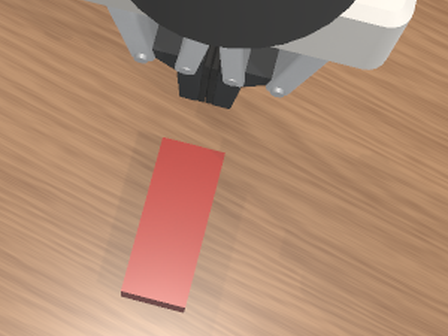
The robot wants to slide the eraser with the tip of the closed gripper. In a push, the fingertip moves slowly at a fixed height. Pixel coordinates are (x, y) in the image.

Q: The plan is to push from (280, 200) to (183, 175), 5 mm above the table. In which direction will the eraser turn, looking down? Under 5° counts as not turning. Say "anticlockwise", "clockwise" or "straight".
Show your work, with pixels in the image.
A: In the image, it goes mostly left.
The center of mass is at (173, 224).
The push's line passes above the center of mass.
Pushing left, above the center of mass, turns it counterclockwise.
Answer: anticlockwise
